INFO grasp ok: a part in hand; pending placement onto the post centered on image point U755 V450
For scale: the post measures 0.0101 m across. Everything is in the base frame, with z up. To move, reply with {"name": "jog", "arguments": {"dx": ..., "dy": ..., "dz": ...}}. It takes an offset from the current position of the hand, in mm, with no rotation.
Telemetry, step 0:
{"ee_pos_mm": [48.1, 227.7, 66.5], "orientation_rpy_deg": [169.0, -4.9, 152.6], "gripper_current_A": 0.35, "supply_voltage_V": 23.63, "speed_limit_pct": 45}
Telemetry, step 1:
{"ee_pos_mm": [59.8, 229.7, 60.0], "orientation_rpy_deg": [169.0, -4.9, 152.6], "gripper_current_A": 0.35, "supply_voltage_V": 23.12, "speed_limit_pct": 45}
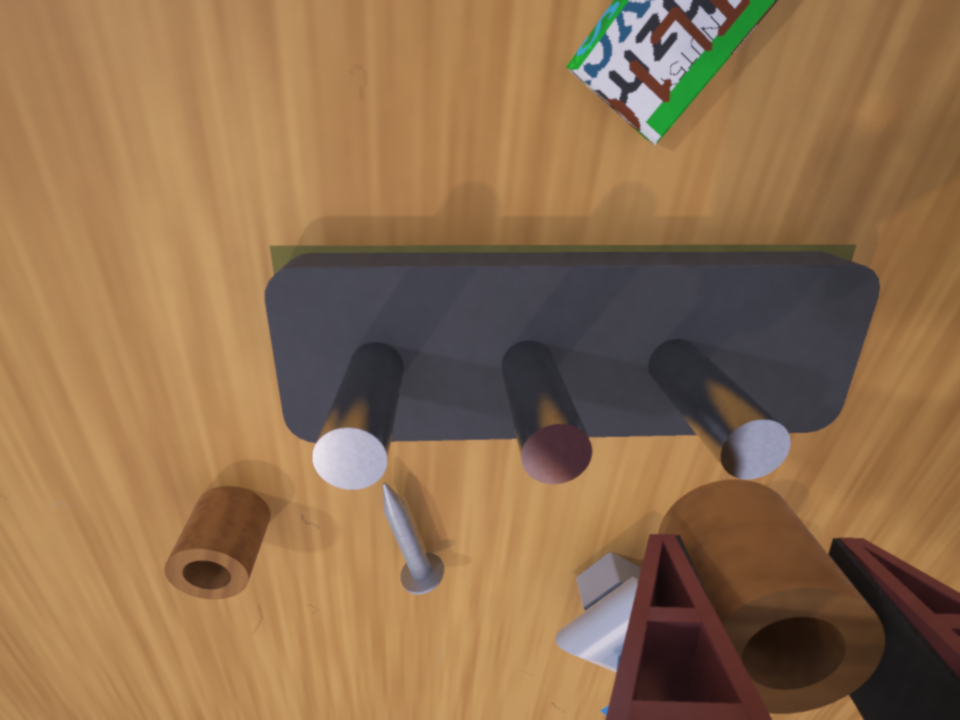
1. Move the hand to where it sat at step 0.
{"name": "jog", "arguments": {"dx": -11.7, "dy": -2.0, "dz": 6.5}}
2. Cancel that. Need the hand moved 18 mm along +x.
{"name": "jog", "arguments": {"dx": 18.0, "dy": 0.0, "dz": 0.0}}
